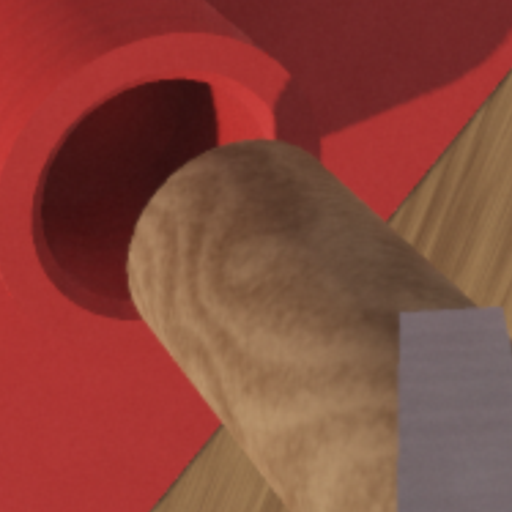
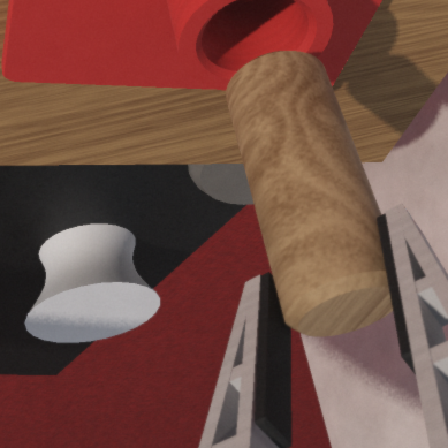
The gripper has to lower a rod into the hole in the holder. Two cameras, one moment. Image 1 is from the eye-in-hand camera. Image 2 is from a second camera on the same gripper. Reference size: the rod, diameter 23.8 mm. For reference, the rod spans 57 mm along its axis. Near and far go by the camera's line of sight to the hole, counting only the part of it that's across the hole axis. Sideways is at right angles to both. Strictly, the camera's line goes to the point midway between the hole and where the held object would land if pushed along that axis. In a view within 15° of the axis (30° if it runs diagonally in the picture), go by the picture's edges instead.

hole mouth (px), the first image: (164, 198)
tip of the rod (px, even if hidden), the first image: (230, 237)
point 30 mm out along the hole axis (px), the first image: (286, 336)
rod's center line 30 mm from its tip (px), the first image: (369, 389)
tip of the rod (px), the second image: (274, 79)
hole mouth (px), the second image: (257, 39)
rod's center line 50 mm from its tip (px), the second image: (338, 278)
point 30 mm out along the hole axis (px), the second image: (289, 140)
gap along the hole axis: 11 mm
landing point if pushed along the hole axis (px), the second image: (263, 44)
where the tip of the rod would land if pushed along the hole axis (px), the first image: (186, 190)

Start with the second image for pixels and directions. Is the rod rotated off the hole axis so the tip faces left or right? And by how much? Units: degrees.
0.0°

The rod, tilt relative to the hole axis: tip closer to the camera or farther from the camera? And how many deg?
0.0°
